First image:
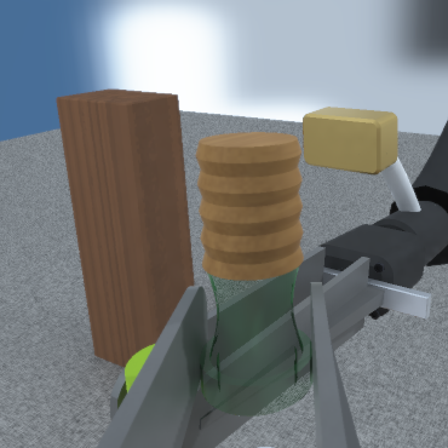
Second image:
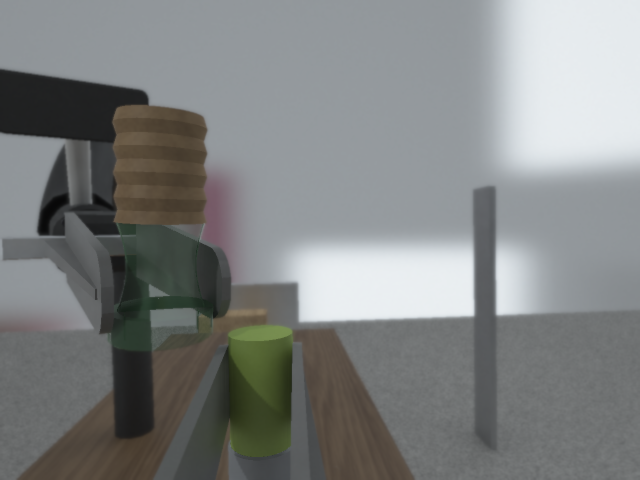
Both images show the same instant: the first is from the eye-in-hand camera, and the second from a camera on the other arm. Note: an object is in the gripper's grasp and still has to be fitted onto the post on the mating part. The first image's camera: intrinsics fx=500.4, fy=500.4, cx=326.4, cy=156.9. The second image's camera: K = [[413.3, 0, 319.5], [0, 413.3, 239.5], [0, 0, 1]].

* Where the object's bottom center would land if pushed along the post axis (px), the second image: [162, 339]
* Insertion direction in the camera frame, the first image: [0.00, 0.96, 0.27]
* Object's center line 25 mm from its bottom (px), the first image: [254, 289]
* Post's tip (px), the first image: [162, 363]

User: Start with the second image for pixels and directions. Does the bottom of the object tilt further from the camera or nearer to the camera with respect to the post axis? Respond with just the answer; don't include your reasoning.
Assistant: Further

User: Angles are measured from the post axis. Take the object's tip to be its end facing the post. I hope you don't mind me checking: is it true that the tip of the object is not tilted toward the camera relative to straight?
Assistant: Yes

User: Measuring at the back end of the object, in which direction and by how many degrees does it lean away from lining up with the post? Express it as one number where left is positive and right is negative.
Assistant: -2°

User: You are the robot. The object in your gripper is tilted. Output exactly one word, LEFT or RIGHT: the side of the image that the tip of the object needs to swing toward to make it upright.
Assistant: RIGHT
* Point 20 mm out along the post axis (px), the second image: [259, 269]
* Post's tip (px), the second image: [260, 332]
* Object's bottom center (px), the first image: [258, 378]
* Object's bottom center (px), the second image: [162, 334]
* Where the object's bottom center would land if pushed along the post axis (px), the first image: [258, 384]

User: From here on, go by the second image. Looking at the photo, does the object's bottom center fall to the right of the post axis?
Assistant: No

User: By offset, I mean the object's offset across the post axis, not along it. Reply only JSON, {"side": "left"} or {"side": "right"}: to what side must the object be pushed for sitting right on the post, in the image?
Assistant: {"side": "right"}
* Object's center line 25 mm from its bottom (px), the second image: [162, 250]
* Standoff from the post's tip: 2 mm
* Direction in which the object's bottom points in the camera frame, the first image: [0.01, 0.98, 0.19]

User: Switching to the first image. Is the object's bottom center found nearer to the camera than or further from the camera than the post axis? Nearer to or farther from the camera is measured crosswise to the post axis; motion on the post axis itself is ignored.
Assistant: Nearer

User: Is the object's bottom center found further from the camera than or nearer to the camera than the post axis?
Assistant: Nearer
